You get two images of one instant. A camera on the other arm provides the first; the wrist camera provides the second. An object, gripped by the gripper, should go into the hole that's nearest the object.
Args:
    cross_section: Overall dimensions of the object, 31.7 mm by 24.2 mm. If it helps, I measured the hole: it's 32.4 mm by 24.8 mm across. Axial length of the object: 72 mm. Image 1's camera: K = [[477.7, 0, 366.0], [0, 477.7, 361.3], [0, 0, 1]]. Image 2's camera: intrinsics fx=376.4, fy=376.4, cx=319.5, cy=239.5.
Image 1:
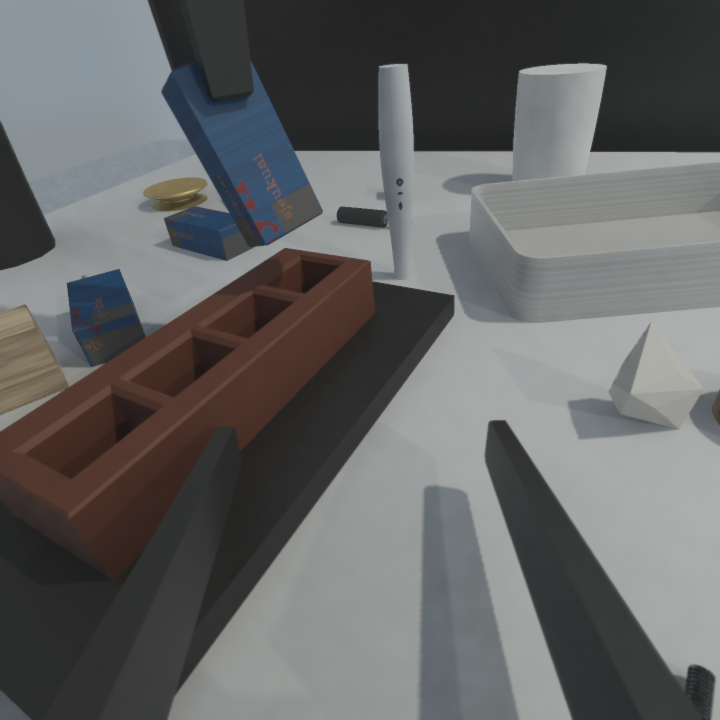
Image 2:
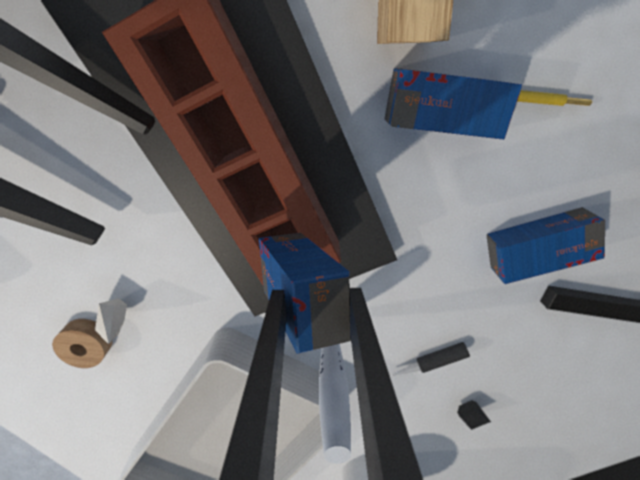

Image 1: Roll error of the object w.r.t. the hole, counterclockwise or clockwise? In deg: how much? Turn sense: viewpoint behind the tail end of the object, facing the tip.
24° clockwise

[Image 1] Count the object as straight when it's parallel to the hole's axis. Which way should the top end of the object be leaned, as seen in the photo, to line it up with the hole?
Right

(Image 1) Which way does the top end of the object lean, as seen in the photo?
Left

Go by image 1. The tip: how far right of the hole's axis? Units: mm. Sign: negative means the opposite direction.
-4.0

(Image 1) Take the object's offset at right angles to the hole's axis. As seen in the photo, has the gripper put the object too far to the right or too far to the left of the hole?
It has put it too far to the left.

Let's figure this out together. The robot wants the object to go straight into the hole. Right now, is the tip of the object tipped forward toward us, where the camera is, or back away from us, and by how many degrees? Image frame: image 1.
Forward toward us, 12 degrees.

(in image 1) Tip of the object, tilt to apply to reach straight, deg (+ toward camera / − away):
-12°

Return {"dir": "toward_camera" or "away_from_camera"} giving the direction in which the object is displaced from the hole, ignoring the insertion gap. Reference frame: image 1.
{"dir": "toward_camera"}

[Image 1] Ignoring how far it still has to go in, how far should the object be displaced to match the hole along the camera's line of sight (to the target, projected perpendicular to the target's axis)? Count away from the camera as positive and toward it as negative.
+1.7 mm
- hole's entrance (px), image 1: (302, 272)
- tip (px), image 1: (286, 230)
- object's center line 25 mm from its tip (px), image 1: (258, 178)
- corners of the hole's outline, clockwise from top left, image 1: (262, 282), (300, 256), (340, 262), (303, 291)
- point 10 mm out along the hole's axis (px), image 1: (298, 253)
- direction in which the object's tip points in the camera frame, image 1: [0.41, 0.81, 0.42]
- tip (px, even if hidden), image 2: (281, 261)
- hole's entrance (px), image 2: (284, 249)
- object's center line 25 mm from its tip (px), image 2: (293, 275)
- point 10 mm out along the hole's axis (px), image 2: (283, 257)
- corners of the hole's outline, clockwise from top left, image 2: (255, 236), (290, 220), (313, 262), (279, 276)
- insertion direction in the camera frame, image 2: [-0.01, -0.44, 0.90]
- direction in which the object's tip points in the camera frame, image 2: [-0.33, -0.24, 0.91]
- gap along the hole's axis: 22.6 mm
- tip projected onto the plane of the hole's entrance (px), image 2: (284, 243)
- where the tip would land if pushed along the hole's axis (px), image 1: (294, 275)

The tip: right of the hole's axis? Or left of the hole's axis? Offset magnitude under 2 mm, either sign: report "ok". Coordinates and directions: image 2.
ok
